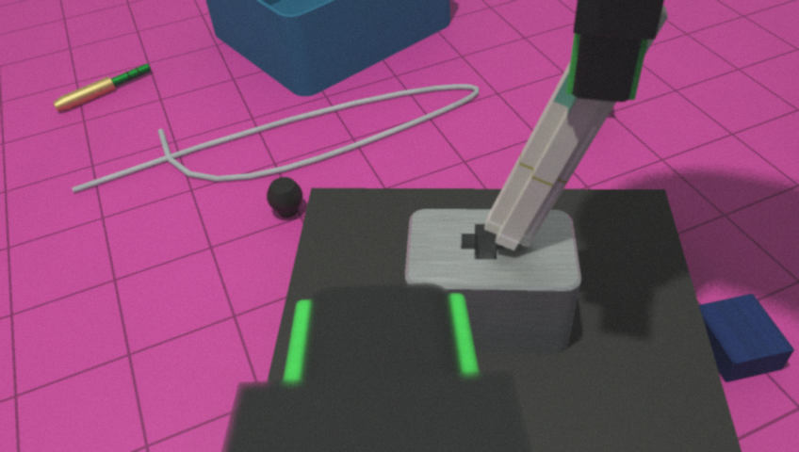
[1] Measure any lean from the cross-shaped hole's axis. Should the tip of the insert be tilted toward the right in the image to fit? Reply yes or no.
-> yes
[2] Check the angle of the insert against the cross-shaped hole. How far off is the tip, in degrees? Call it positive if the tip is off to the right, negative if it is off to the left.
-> -20°
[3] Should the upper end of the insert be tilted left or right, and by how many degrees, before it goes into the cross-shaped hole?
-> Left, 20 degrees
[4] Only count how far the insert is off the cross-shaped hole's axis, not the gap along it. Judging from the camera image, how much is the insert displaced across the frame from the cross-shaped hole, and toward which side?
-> 8.2 mm toward the right
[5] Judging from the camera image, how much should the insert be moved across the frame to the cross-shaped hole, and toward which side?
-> 8.2 mm toward the left
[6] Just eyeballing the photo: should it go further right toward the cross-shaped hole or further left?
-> It should go further left.
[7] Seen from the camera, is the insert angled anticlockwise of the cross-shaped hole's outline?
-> No
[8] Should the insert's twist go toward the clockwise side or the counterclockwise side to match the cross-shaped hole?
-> counterclockwise
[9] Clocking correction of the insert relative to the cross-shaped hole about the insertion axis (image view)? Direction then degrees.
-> CCW 10 deg
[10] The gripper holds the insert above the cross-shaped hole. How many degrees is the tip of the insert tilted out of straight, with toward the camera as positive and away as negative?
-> +8°
